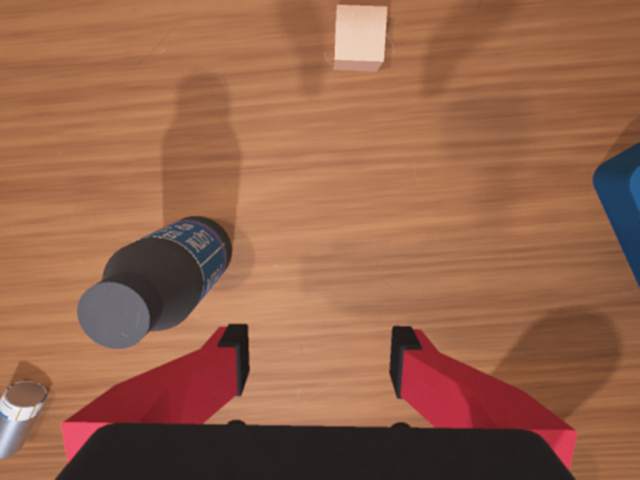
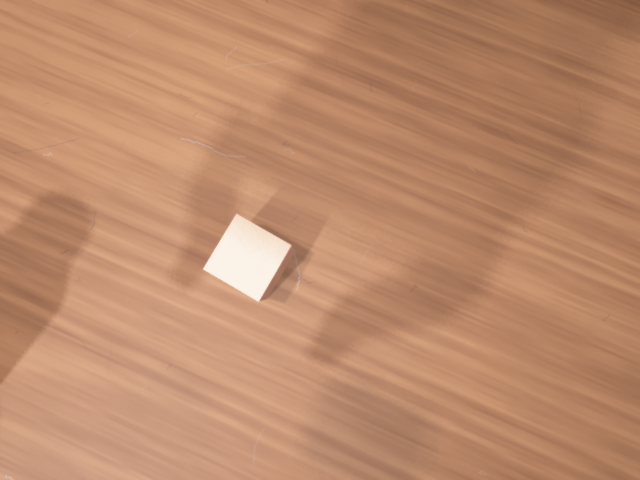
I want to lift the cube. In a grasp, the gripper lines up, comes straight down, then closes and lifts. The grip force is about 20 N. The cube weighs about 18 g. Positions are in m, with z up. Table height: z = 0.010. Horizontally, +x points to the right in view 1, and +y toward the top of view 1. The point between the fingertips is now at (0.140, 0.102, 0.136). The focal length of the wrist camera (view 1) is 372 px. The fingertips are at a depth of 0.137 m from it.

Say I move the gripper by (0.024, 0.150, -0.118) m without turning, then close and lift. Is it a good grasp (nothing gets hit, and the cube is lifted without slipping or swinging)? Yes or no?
Yes

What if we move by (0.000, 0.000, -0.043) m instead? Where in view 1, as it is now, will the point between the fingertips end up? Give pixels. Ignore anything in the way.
(320, 303)

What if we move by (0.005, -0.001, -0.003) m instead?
(333, 347)

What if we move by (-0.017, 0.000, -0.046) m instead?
(285, 300)

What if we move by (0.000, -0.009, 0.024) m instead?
(319, 414)

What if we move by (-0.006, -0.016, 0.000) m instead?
(303, 386)

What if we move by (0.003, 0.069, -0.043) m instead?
(326, 156)

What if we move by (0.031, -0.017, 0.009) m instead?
(407, 406)

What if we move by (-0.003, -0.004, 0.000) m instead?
(312, 359)
